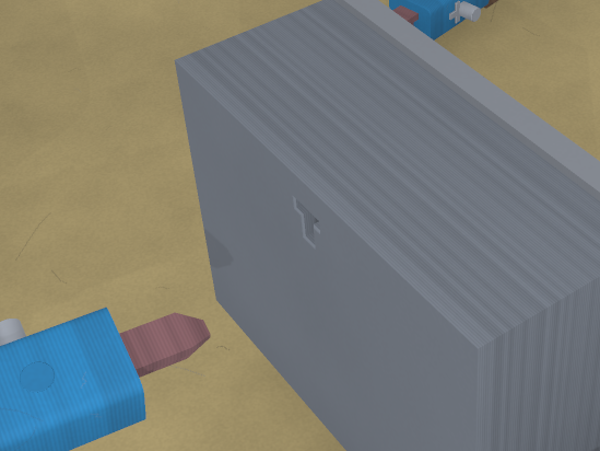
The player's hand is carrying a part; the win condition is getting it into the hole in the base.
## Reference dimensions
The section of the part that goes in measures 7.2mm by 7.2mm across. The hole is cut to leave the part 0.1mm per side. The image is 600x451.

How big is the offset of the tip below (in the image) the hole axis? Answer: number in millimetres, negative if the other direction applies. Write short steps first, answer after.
Tip at (206, 331), hole at (307, 226)
Gap along the axis ≈ 21.0 mm
Pushed straight in, it lands at (312, 276)
Its miss has a component of 47.5 px down in the image
Scale that way ≈ 5.88 px/mm
Offset = 47.5 / 5.88 = 8.1 mm
So: +8.1

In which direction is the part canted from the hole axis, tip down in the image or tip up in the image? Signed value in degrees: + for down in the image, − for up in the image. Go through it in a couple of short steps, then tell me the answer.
Tip at (206, 331)
30 mm back along its center line: (28, 401)
If it were straight, that would be at (37, 420)
The difference has a component of 20.8 px up in the image
At about 6.43 px/mm, that's 20.8 / 6.43 = 3.2 mm
Its tail end leans asin(3.2 / 30) = 6° that way, so its tip points down in the image
So: +6

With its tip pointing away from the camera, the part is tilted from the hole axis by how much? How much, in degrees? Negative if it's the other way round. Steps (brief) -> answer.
If it were straight, the part would be seen about 75° from end-on
It's seen about 78° from end-on
Its tail end leans 78 - 75 = 3° away from the camera, so its tip points toward the camera
So: -3

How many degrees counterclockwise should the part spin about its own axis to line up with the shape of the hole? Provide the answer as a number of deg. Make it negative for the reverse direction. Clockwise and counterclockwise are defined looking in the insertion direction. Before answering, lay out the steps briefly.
Across its tip, its midline runs from (203, 324) to (210, 339)
Matched to the hole, that would run from (203, 326) to (210, 337)
So it's rolled about 15° clockwise
So: +15

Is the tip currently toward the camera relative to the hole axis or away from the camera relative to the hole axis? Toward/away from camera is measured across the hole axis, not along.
away

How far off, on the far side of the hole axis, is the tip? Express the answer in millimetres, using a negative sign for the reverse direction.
+8.7
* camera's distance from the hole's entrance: 20.5 cm
